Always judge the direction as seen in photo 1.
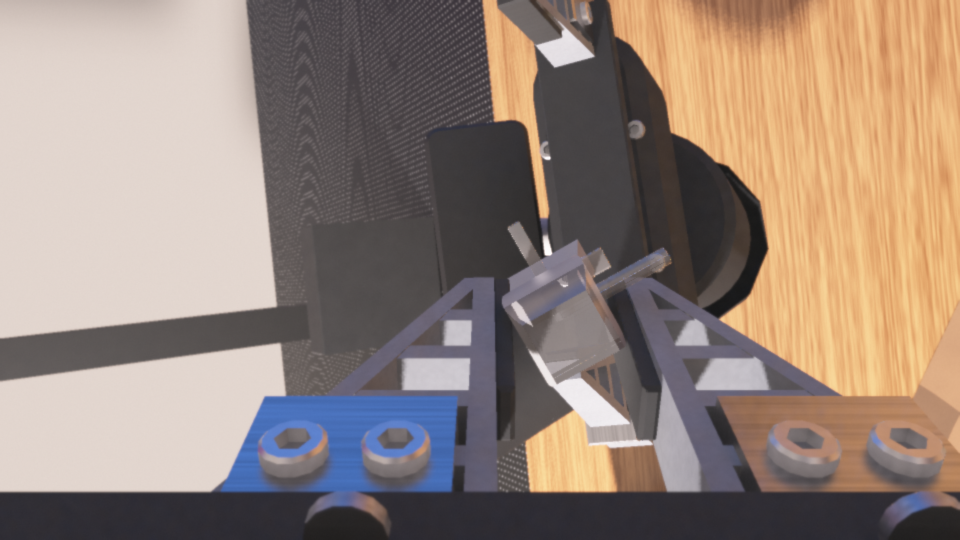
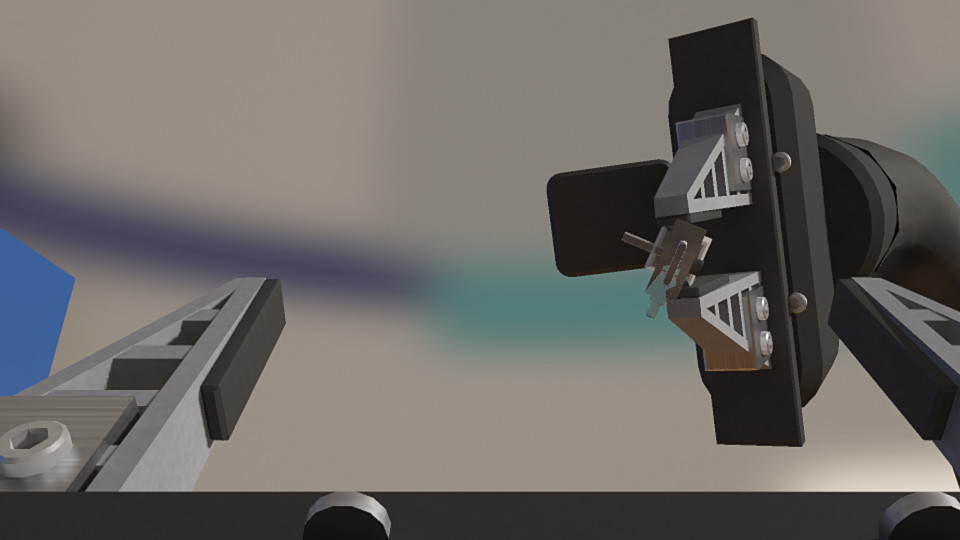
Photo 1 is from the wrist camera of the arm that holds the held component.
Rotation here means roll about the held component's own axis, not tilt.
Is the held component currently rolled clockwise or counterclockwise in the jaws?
counterclockwise
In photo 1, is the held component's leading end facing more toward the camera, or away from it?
away
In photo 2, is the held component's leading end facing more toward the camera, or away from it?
toward
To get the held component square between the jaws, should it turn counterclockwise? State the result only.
no
